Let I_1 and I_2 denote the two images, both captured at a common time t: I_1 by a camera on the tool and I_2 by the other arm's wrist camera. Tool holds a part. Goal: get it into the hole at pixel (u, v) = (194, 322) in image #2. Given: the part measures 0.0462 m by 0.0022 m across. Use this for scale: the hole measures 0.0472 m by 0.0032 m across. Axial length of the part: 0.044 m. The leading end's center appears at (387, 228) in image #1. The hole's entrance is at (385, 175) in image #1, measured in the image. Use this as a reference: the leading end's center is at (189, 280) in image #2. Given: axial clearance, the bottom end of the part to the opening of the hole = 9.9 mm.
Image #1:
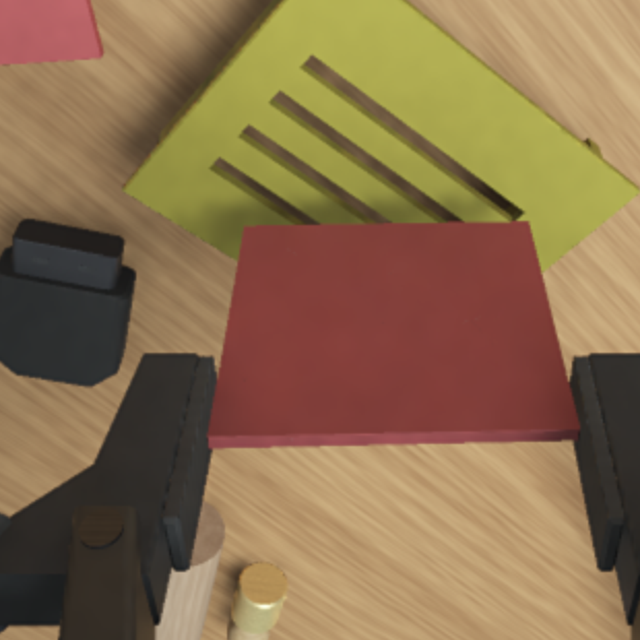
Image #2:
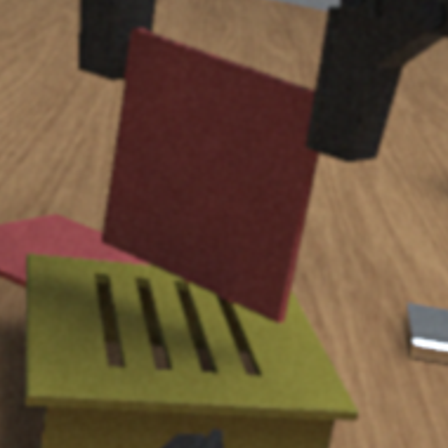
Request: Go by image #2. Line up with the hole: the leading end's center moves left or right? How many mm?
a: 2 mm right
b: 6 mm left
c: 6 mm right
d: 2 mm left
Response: a

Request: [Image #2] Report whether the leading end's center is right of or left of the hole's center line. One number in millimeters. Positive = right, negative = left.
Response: -2

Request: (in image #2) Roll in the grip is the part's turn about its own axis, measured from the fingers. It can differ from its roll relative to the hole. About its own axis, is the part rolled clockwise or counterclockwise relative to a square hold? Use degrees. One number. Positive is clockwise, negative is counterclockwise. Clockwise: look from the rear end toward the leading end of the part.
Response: 0

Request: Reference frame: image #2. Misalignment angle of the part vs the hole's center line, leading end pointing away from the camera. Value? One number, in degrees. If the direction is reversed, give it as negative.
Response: 0

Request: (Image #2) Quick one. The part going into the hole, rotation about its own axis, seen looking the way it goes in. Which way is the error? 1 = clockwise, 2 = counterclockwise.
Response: 2

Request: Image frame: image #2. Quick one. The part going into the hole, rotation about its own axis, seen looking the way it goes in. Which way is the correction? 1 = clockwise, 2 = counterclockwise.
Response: 1

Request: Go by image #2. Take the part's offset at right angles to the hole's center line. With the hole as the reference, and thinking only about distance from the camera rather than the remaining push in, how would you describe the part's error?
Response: Closer to the camera than the target

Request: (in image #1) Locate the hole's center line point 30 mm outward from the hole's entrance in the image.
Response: (386, 292)

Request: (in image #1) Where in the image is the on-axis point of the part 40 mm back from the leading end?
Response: (393, 414)

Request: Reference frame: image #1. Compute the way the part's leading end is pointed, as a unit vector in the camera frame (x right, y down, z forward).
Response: [-0.03, -0.55, 0.84]

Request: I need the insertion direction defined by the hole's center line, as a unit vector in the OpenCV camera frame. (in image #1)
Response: [-0.01, -0.55, 0.83]

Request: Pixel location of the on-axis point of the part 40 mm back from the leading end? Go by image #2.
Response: (224, 82)

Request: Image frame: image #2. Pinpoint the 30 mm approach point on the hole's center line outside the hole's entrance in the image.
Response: (216, 181)

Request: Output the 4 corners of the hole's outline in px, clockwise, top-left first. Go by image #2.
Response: (173, 280), (187, 281), (218, 373), (201, 372)

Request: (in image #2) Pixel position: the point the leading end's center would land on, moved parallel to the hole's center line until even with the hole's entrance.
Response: (182, 326)

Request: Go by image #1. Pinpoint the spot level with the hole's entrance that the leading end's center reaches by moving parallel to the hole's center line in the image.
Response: (386, 193)

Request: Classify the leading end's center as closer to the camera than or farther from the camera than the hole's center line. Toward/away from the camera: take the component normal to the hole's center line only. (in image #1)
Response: Farther
